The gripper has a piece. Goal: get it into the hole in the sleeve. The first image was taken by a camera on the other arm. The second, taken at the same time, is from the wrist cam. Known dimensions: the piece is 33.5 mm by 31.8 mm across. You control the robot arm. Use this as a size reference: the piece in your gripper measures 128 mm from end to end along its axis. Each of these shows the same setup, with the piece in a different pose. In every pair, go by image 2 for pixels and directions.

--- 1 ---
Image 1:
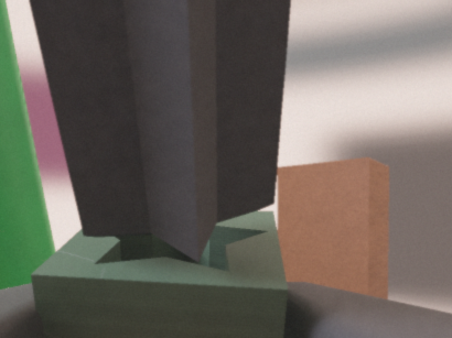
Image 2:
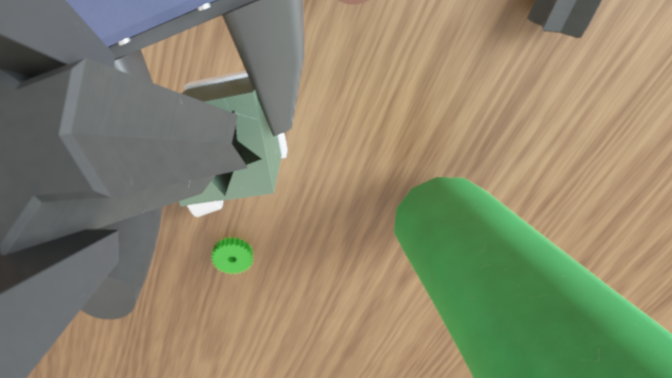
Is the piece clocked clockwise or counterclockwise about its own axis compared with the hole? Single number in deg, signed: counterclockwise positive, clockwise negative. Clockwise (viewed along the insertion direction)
-16
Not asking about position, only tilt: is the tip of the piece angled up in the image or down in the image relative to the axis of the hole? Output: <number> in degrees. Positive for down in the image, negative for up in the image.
16
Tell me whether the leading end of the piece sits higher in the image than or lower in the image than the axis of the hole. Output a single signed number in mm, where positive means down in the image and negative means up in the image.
-3
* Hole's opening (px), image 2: [214, 152]
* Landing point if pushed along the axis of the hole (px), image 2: [211, 144]

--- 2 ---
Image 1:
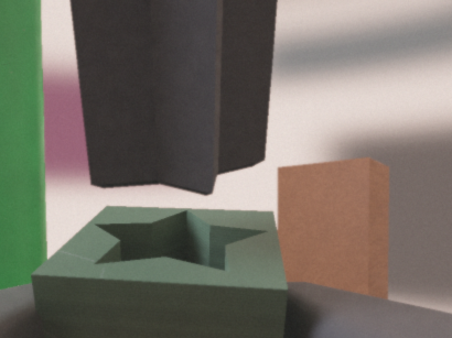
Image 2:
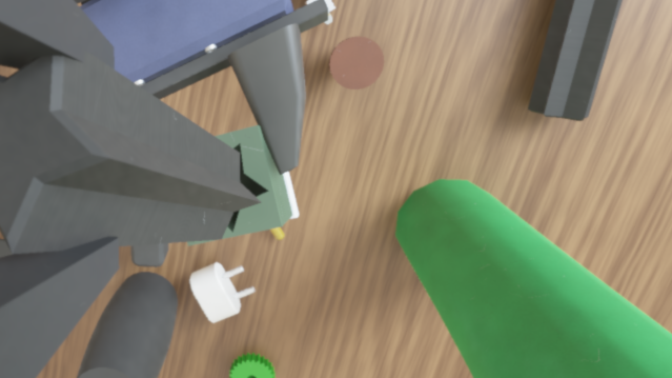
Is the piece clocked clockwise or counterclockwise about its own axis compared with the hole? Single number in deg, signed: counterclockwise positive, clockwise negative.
-6
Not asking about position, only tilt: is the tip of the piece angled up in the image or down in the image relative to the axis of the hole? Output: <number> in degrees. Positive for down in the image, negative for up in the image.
6
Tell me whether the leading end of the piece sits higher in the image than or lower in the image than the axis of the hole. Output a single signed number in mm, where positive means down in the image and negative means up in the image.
2
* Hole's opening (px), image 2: [222, 186]
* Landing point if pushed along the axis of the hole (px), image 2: [225, 191]

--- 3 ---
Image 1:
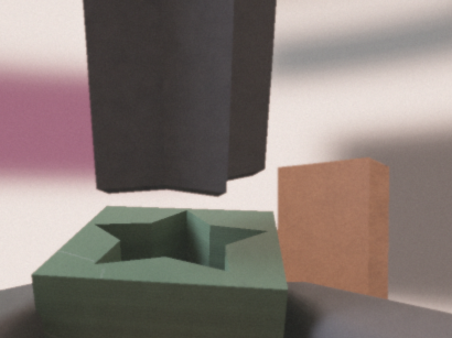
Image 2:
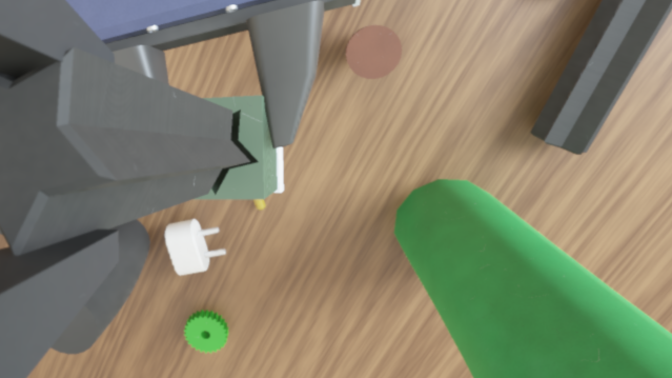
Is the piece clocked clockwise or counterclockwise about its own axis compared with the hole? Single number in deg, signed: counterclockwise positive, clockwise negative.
0
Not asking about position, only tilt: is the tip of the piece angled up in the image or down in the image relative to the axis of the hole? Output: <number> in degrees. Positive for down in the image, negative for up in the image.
0
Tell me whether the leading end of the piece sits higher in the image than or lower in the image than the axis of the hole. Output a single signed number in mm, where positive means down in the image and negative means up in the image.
0
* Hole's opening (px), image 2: [214, 148]
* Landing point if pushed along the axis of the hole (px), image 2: [214, 148]

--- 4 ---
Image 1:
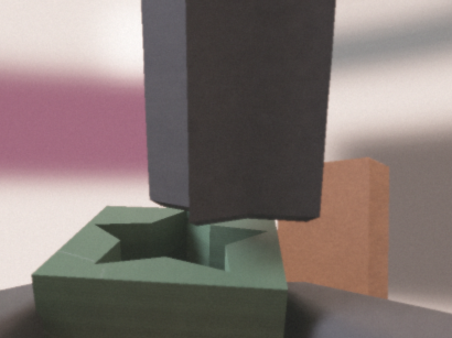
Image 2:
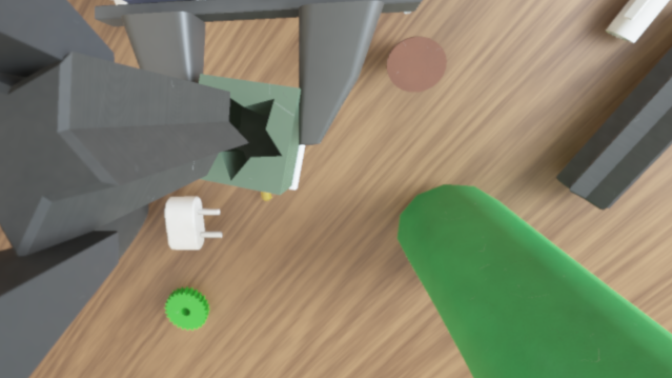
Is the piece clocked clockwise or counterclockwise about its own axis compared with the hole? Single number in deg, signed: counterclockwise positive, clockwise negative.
11
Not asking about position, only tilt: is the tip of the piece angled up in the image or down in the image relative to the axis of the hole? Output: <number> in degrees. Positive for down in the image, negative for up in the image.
-4
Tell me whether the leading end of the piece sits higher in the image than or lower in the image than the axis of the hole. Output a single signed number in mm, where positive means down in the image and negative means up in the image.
-1
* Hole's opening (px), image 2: [239, 133]
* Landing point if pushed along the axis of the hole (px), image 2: [209, 130]
